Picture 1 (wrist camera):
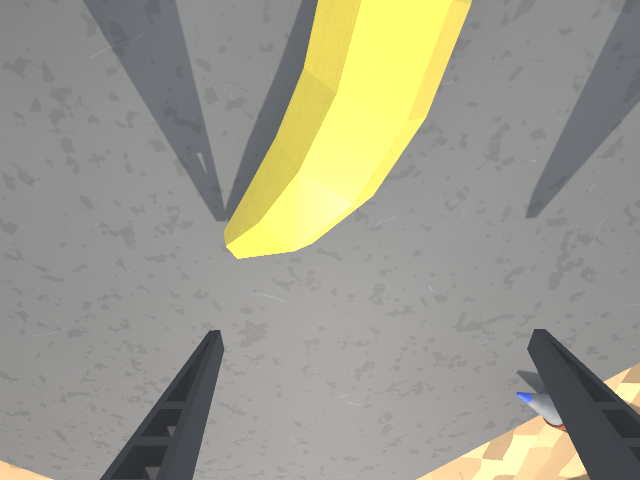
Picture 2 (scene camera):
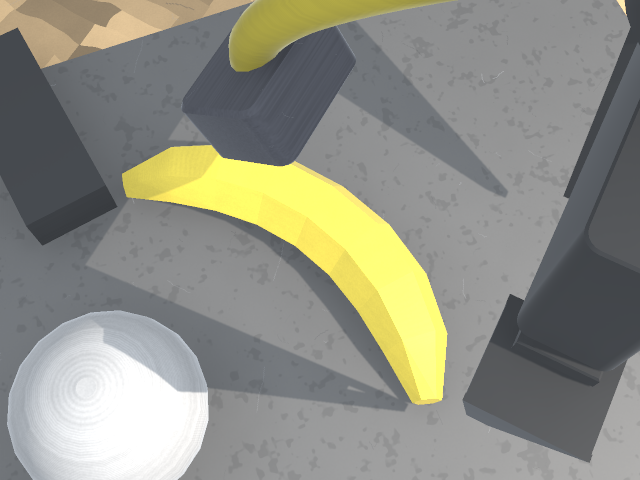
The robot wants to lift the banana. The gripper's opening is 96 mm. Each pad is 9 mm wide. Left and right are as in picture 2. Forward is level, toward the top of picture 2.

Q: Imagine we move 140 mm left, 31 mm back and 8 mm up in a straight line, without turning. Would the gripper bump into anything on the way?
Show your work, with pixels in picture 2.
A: Path of the gripper's tip: [529, 301] to [157, 375]
Height above the table: 33 mm to 41 mm
After 108 mm, a finger hits the ball at [178, 470].
Answer: Yes
